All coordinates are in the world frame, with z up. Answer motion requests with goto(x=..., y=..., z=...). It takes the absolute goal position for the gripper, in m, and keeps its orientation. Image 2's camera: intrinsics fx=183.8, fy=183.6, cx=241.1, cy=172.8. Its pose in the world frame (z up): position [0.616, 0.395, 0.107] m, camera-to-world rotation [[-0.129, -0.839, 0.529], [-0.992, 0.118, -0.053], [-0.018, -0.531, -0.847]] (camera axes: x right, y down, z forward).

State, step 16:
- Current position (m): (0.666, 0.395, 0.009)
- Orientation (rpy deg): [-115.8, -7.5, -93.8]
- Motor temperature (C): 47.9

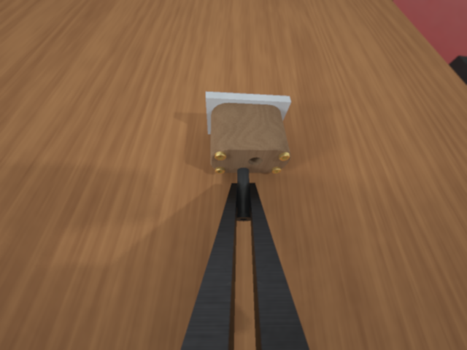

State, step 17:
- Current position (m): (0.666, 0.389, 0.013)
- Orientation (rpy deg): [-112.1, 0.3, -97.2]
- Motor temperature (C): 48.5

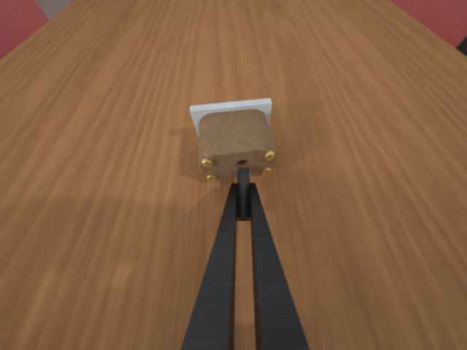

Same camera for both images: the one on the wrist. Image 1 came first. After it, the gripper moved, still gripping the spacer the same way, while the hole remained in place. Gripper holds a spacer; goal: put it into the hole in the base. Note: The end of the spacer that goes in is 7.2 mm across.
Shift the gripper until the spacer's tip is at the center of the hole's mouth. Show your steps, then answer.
Now at (0.666, 0.389, 0.013)
Move by (0.002, 0.000, 0.004)
x: 0.666 + 0.002 = 0.668
y: 0.389 + 0.000 = 0.389
z: 0.013 + 0.004 = 0.017
So: goto(x=0.668, y=0.389, z=0.017)
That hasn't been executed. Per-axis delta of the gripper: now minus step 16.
(0.000, -0.006, 0.004)
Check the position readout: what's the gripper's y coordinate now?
0.389
